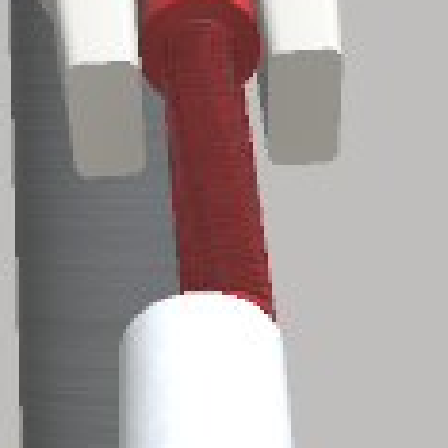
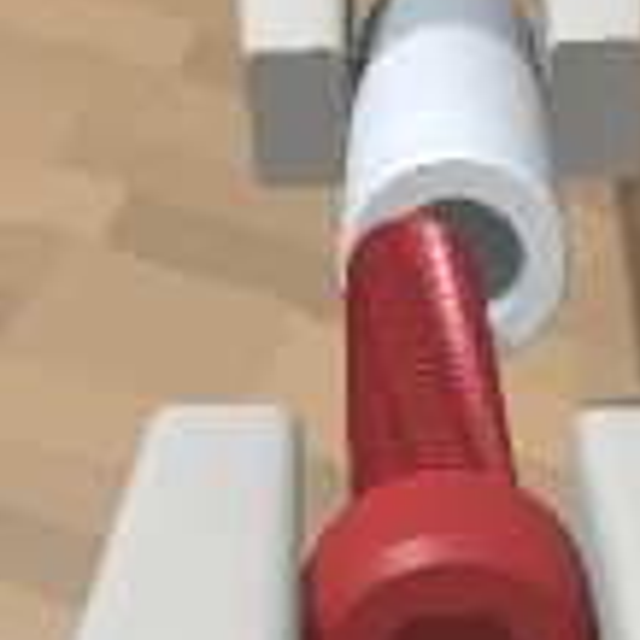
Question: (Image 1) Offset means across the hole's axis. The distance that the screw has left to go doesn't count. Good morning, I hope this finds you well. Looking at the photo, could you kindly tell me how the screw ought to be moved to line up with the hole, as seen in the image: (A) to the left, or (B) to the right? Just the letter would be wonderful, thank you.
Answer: A

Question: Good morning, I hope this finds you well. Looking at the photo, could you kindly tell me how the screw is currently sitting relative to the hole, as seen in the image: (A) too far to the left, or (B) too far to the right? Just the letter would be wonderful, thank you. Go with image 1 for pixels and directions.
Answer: B

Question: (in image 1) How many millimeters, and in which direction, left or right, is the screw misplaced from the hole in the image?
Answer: 2.5 mm, right

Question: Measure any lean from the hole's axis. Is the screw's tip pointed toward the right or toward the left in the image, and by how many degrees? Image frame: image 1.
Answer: Toward the right, 2°

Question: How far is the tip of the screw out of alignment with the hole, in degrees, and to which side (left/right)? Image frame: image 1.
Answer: 2 degrees, right
